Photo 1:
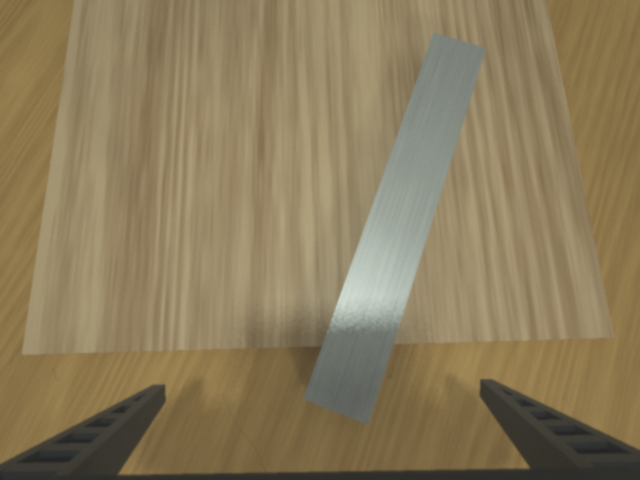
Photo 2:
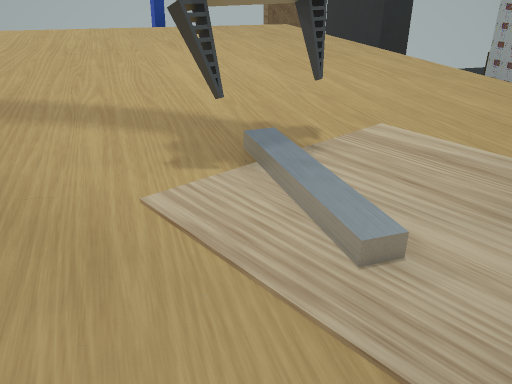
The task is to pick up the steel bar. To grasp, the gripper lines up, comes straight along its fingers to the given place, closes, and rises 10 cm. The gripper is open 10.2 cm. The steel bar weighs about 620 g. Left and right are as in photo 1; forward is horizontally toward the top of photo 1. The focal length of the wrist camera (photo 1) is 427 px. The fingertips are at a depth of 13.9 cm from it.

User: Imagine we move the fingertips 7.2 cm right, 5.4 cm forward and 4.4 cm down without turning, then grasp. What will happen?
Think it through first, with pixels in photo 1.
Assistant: Open fingertips: (367, 259) and (591, 255)
Their height above the table: 0.7 cm
Way in: a finger hits the steel bar at (370, 268).
Answer: A finger hits the steel bar on the way in.
